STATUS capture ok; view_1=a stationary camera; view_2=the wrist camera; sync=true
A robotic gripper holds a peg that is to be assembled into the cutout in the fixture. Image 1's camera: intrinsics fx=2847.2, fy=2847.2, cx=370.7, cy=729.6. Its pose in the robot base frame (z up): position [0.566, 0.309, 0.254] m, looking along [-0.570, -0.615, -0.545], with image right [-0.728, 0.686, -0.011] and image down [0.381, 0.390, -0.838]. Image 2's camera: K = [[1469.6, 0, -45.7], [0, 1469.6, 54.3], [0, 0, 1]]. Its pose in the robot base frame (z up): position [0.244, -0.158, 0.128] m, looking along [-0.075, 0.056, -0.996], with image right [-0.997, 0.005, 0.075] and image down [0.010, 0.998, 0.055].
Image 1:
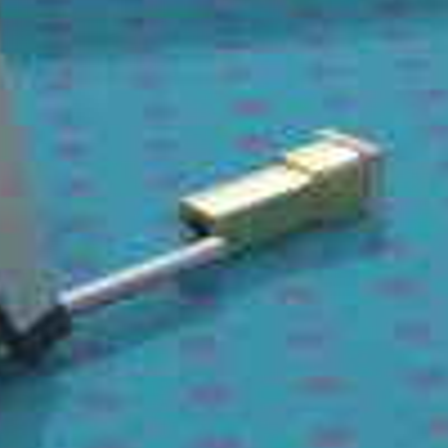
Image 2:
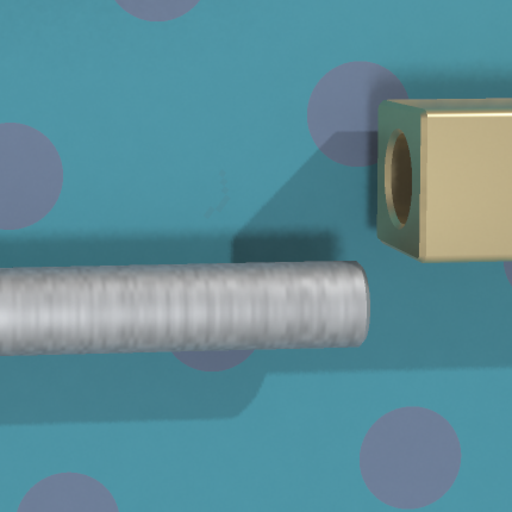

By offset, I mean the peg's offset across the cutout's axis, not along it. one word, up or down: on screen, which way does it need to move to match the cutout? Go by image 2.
up

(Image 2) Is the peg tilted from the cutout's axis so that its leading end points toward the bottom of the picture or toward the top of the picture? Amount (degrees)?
0°

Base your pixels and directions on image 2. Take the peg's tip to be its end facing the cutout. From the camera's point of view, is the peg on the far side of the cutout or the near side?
The far side

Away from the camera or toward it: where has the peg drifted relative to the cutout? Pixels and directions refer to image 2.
Away from it

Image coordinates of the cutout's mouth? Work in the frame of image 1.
[197, 230]

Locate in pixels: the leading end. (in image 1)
[219, 248]

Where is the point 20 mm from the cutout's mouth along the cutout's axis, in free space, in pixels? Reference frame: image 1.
[126, 256]

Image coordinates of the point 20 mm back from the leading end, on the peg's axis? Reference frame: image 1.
[147, 275]

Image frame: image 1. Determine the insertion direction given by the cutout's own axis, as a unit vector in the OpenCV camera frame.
[0.73, -0.38, 0.57]

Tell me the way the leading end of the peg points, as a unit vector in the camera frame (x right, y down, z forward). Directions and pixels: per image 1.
[0.73, -0.38, 0.57]

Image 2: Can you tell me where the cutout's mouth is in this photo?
[398, 178]

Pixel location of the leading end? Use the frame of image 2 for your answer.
[361, 303]

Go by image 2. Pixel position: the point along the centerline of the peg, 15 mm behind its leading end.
[187, 307]

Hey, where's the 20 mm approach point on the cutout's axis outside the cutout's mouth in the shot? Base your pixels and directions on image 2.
[163, 182]

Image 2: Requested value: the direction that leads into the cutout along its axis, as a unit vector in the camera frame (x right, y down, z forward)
[1.00, -0.01, 0.07]

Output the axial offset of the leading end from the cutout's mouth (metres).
0.0029

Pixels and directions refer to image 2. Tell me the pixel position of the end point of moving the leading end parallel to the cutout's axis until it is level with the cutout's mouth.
[395, 302]

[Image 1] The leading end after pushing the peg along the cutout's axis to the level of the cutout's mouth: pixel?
[229, 244]
